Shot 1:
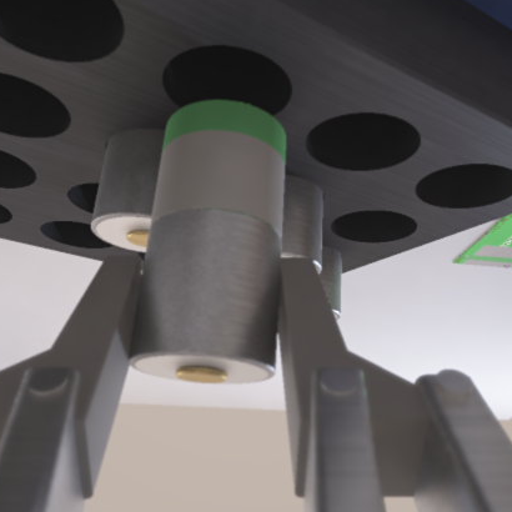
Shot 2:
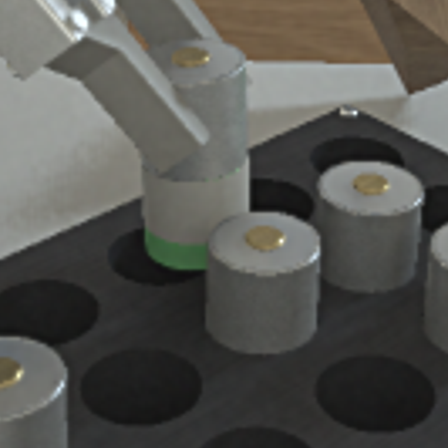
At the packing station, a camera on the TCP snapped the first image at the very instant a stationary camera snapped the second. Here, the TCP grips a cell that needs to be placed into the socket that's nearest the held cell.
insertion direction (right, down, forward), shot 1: [0.06, -0.90, 0.42]
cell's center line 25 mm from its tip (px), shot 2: (194, 153)
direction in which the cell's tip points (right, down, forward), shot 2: [0.00, 0.92, 0.38]
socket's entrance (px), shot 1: (227, 88)
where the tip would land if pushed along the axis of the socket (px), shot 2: (197, 261)
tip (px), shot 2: (198, 242)
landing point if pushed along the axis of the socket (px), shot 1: (228, 114)
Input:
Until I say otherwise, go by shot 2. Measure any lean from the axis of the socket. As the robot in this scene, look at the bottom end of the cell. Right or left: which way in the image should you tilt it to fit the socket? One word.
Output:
left
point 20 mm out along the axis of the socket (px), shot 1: (218, 174)
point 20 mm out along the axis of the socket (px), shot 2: (161, 185)
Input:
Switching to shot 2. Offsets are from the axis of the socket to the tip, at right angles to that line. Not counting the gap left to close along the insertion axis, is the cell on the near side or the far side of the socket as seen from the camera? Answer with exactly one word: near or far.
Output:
near
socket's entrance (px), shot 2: (160, 254)
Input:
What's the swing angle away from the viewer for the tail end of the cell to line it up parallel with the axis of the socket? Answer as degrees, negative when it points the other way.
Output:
-1
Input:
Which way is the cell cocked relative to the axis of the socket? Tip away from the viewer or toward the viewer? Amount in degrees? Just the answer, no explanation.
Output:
1 degree toward
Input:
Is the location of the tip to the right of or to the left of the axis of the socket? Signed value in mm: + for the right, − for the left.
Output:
9
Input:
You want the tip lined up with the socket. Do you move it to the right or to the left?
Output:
left
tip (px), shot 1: (226, 136)
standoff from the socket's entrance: 6 mm
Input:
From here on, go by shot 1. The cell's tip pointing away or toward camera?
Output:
away
